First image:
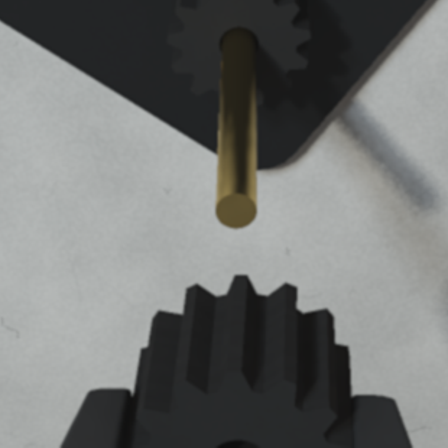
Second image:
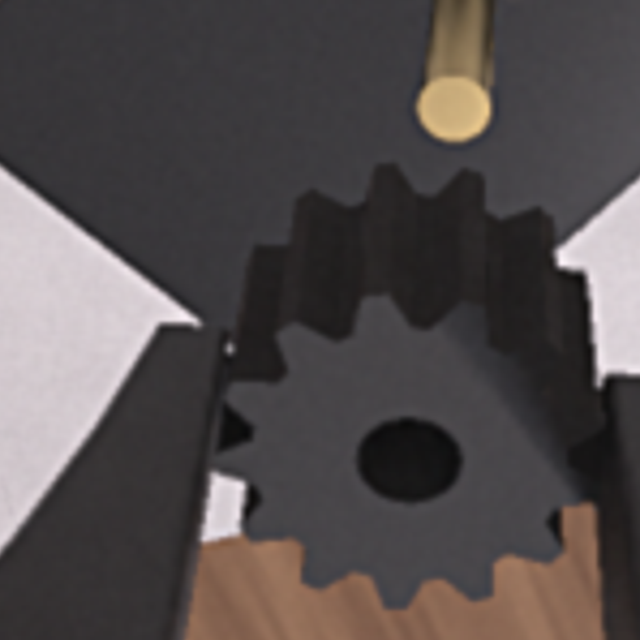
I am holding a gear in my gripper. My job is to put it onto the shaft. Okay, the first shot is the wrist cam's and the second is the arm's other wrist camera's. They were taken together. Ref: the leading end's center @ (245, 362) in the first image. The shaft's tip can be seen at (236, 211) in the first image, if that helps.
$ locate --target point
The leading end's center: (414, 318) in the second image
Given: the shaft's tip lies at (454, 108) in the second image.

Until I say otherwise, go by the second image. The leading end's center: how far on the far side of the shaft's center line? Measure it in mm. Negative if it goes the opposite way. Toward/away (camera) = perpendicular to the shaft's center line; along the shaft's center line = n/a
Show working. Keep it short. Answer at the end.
The second image: leading end at (414, 318), shaft at (454, 108)
The first image: leading end at (245, 362), shaft at (236, 211)
Let g be the gap along the axis, d the offset away from the second image's camera, and s the offset to the right in the second image
s ≈ -1.4 mm
In the second image it looks 14.8 mm out along the axis: 0.44 g + 0.9 d + 0.01 s = 14.8
In the first image it looks 17.6 mm out along the axis: 0.56 g - 0.83 d + 0.04 s = 17.6
Solving: g = 32.4 mm, d = 0.6 mm
So: 0.6

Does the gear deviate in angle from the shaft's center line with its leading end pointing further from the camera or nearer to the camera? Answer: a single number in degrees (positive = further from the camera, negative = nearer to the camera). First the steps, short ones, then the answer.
Leading end at (414, 318)
10 mm back along its center line: (411, 400)
If it were straight, that would be at (406, 397)
The difference has a component of 2.0 px further from the camera
At about 12.48 px/mm, that's 2.0 / 12.48 = 0.2 mm
Its rear end leans asin(0.2 / 10) = 1° that way, so its leading end points nearer to the camera
So: -1

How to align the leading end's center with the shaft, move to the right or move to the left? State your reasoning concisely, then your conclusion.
Leading end at (414, 318), shaft at (454, 108)
Gap along the axis ≈ 32.5 mm
Pushed straight on, it lands at (436, 114)
Its miss has a component of 16.9 px to the left
Scale that way ≈ 11.96 px/mm
Offset = 16.9 / 11.96 = 1.4 mm
So: right

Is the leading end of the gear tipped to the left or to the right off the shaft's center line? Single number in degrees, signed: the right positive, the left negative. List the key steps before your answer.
Leading end at (414, 318)
10 mm back along its center line: (411, 400)
If it were straight, that would be at (406, 397)
The difference has a component of 5.4 px to the right
At about 15.07 px/mm, that's 5.4 / 15.07 = 0.4 mm
Its rear end leans asin(0.4 / 10) = 2° that way, so its leading end points to the left
So: -2
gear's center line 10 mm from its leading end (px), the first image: (241, 421)
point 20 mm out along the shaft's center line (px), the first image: (234, 301)
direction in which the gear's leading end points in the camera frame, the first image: [0.02, -0.37, 0.93]
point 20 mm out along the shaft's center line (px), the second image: (443, 224)
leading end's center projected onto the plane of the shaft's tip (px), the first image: (246, 206)
